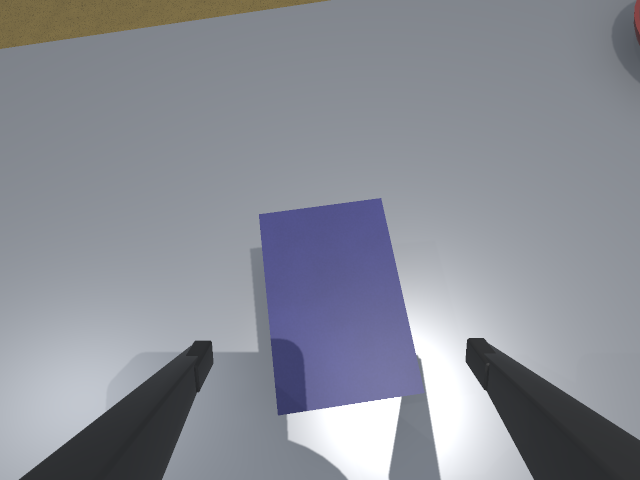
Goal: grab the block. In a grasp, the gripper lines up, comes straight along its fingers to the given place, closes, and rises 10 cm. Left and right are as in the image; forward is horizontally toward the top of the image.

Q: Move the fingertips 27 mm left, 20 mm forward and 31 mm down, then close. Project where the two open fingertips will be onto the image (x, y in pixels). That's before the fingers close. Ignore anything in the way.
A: (176, 312) and (377, 310)

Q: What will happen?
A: A finger hits the block on the way in.

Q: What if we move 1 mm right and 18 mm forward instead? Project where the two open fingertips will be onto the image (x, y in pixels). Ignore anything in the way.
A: (219, 302) and (461, 299)

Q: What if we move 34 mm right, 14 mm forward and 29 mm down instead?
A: (311, 324) and (519, 323)
